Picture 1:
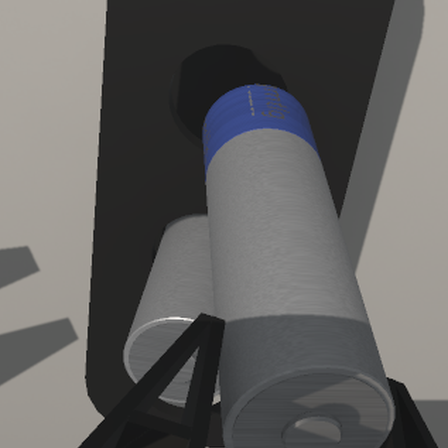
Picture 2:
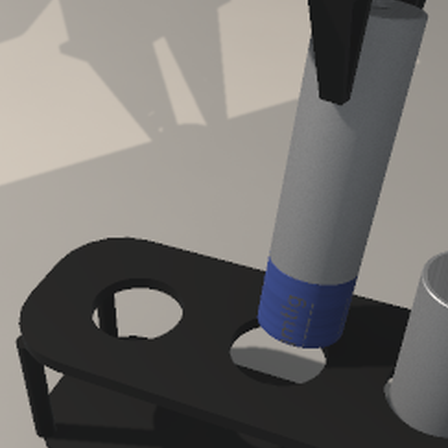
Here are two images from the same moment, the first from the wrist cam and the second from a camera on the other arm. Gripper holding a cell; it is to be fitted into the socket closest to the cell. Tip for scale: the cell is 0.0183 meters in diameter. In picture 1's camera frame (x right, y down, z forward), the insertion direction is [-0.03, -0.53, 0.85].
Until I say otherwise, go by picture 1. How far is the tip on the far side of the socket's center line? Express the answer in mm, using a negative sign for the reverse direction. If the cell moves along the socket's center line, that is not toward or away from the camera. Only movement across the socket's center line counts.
2.3

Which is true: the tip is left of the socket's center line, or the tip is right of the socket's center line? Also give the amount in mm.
5.6 mm right

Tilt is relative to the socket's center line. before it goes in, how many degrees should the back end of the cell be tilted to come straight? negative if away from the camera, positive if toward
+2°

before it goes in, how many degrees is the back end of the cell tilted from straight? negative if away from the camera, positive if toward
-2°
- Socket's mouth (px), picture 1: x=229, y=103
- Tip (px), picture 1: x=256, y=132
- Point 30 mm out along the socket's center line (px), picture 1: x=205, y=185
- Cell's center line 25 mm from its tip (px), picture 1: x=271, y=214
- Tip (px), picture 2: x=299, y=323
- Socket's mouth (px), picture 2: x=278, y=349
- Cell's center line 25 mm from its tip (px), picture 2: x=323, y=219
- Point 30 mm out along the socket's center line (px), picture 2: x=291, y=236
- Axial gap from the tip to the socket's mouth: 3.7 mm
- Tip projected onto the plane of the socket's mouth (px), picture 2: x=298, y=335
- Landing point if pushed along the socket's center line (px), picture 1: x=258, y=123

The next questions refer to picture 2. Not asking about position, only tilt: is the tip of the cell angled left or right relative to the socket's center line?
Left

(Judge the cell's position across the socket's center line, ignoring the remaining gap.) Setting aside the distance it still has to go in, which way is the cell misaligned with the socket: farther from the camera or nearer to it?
Farther

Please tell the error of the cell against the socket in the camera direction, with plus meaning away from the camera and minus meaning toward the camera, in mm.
+4.8 mm

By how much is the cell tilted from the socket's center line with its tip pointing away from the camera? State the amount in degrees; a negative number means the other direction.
-9

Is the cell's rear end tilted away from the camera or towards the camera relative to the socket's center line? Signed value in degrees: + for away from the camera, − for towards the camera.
9
